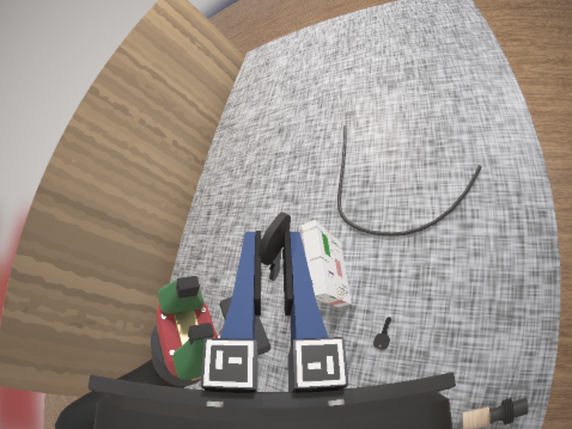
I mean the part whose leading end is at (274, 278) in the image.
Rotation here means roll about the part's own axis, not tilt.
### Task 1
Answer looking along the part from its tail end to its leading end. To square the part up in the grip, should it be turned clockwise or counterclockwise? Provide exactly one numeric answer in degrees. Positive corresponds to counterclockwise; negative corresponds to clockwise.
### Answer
31

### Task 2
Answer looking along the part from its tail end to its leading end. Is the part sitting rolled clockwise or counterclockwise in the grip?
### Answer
clockwise
